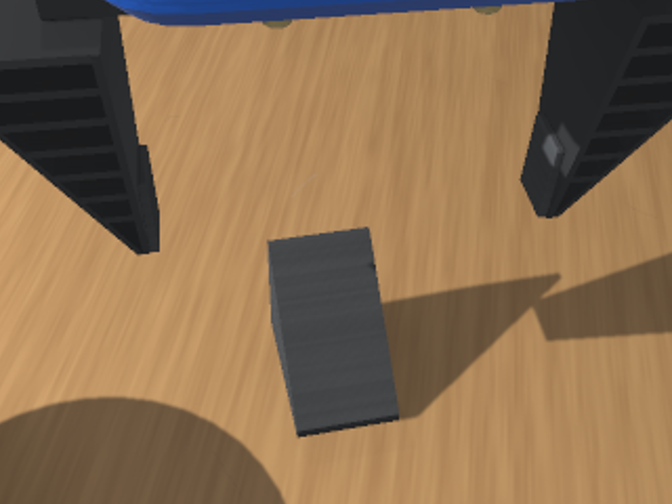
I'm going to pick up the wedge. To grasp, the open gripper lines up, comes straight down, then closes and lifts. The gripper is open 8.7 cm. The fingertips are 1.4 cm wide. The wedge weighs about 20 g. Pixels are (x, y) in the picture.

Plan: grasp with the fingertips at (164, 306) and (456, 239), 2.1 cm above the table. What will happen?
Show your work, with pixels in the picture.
Way in: clear.
The fingers overlap it by 1.4 cm from their tips.
Width at the pads: 2.8 cm
Once gripped, the pads press on it head-on.
Weight: about 20 g
Center of mass: (328, 327), 1.3 cm horizontally from the middle of where it's gripped
The pads can hold that.
Answer: It's held firmly, and lifts cleanly.
